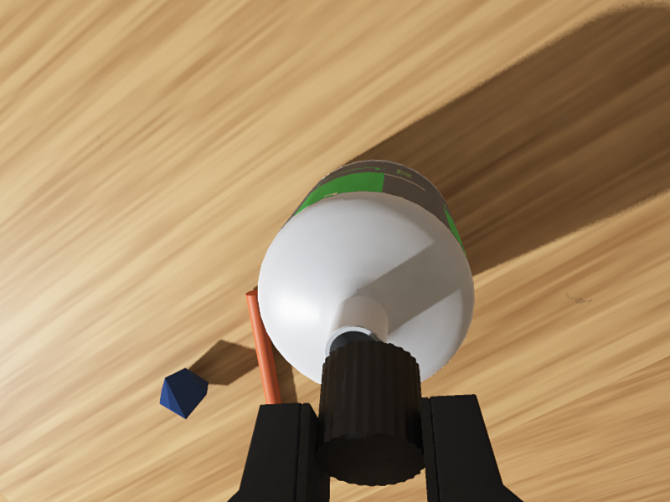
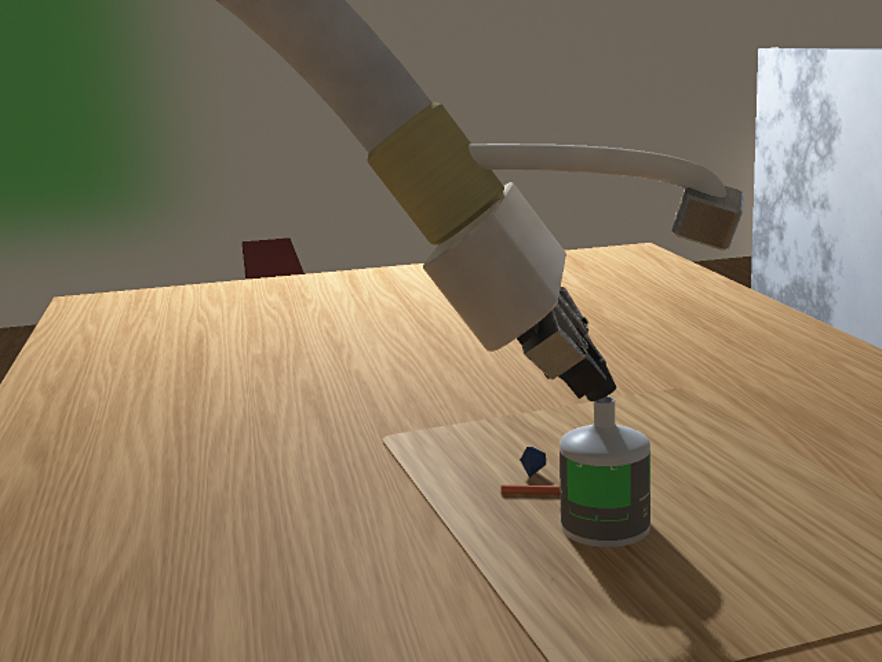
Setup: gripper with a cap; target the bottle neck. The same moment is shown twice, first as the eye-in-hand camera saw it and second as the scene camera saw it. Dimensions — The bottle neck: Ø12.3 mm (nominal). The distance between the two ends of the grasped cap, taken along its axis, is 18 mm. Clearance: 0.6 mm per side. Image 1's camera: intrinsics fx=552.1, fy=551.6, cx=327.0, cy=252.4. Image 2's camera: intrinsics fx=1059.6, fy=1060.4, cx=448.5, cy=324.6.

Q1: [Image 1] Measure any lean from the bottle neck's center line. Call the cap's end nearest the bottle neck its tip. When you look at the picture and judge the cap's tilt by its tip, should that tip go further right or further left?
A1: The tip should go further right.
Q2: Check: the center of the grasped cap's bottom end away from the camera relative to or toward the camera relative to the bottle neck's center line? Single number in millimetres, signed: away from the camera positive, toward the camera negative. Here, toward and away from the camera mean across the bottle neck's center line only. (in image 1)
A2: 0
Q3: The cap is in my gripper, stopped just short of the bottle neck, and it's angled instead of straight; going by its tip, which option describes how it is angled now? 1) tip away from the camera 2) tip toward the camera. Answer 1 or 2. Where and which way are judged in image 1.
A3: 2
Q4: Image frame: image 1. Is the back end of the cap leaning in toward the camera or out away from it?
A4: away
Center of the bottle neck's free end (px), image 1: (354, 354)
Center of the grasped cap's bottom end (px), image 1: (370, 371)
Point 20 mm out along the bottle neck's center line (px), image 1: (345, 413)
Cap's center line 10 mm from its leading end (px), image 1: (370, 418)
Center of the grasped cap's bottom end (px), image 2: (602, 393)
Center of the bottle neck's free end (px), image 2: (604, 399)
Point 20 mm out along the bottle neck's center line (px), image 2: (603, 366)
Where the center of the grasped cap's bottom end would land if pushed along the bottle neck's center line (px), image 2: (602, 401)
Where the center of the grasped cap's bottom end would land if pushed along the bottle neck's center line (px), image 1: (372, 358)
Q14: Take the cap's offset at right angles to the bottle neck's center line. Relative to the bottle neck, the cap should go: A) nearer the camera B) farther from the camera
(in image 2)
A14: B
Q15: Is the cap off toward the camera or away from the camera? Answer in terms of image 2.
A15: toward the camera
